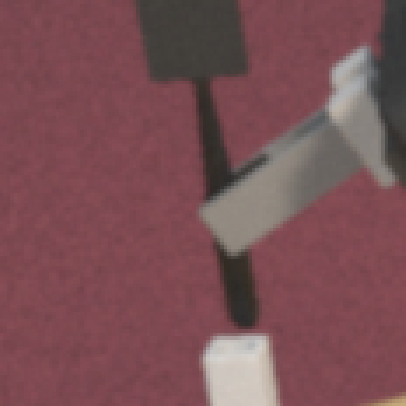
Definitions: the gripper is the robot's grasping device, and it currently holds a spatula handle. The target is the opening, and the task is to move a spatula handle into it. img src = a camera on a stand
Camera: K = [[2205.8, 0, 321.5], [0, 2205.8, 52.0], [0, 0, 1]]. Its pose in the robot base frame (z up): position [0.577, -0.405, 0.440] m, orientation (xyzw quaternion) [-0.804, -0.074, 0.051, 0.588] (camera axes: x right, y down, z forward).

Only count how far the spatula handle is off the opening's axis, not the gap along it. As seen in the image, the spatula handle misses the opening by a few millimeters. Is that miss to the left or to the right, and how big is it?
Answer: To the right, 4 mm
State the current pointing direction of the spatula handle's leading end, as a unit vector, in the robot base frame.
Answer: [0.14, 0.10, -0.99]
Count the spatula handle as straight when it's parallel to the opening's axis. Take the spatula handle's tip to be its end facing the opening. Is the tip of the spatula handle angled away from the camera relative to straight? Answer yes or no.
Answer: yes
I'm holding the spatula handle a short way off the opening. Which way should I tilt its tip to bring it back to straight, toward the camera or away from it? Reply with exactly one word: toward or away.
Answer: toward
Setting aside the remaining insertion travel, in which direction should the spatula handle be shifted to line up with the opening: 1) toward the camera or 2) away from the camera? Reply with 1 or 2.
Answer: 1
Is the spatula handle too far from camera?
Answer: Yes
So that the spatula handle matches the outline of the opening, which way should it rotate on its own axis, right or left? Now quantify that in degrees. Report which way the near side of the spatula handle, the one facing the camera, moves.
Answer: Can't tell exactly from this view: probably between 30 deg left and 18 deg right. I'd look again from closer, or from another side.
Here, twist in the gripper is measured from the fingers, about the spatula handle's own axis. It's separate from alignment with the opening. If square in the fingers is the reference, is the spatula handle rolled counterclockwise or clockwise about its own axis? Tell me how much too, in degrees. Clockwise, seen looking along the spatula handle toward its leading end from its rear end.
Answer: Hard to tell from this view: somewhere between 38 deg clockwise and 10 deg counterclockwise. I'd look again from closer, or from another side.
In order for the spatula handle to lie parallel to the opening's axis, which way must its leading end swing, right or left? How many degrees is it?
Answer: 1 deg left
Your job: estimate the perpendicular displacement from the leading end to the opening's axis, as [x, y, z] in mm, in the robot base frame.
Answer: [-0.5, -14.0, -0.1]
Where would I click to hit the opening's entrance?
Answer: (235, 346)
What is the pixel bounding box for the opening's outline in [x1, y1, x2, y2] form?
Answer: [215, 339, 255, 353]
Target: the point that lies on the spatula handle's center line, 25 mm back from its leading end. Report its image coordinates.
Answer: (233, 253)
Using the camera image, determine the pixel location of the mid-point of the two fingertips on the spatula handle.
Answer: (217, 223)
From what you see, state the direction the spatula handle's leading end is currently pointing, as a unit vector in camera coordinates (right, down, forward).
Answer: [0.15, 0.92, 0.37]
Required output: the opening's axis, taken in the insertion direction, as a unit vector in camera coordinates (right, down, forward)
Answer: [0.13, 0.95, 0.28]
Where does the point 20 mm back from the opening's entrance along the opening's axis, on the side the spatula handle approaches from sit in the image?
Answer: (225, 285)
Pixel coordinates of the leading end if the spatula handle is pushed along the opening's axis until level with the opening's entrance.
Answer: (246, 326)
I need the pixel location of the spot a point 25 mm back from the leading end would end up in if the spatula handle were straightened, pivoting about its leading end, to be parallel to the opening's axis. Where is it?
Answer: (234, 250)
